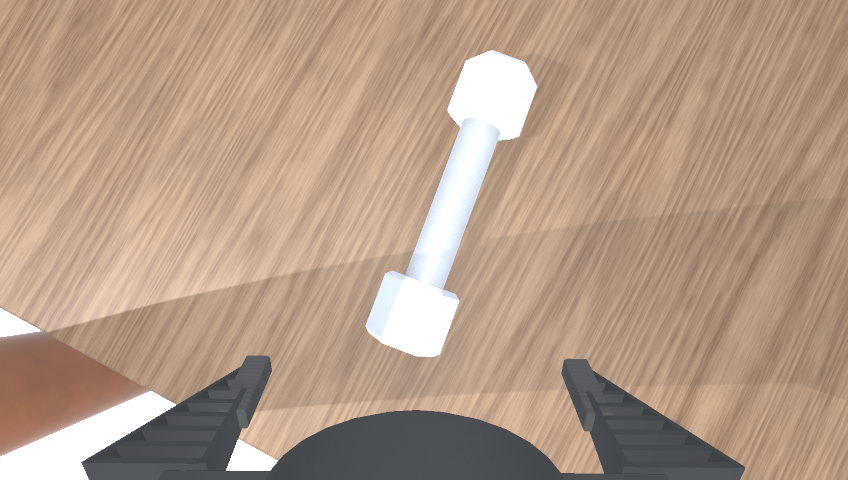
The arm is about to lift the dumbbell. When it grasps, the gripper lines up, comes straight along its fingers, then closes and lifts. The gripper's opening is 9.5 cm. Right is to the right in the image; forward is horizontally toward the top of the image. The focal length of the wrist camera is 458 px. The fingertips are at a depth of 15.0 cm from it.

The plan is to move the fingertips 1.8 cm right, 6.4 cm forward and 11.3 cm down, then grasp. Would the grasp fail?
Yes.
